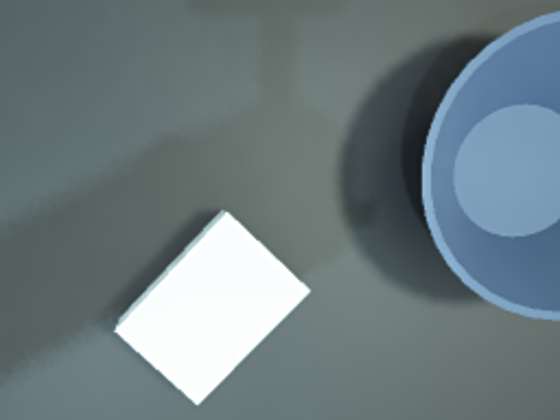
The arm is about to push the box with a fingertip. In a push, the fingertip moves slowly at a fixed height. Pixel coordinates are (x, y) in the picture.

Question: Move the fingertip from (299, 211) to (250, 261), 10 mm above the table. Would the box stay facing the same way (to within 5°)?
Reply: Yes
